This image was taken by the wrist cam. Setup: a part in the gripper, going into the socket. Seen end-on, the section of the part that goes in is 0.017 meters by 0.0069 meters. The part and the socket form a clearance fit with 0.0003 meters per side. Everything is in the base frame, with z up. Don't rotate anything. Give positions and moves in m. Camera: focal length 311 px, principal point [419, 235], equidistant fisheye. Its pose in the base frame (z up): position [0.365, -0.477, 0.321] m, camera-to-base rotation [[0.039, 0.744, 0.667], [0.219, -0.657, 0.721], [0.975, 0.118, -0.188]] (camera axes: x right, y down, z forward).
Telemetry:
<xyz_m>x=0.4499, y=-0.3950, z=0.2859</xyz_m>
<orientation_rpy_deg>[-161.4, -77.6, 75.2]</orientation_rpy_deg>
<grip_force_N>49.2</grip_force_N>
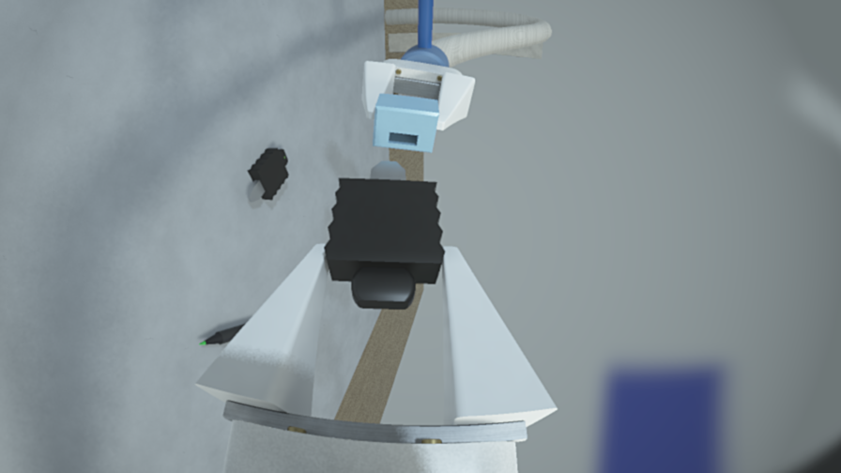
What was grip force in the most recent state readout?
49.2 N

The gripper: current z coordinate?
0.2859

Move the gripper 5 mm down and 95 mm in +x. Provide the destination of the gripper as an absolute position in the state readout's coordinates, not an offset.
x=0.5449, y=-0.3950, z=0.2809
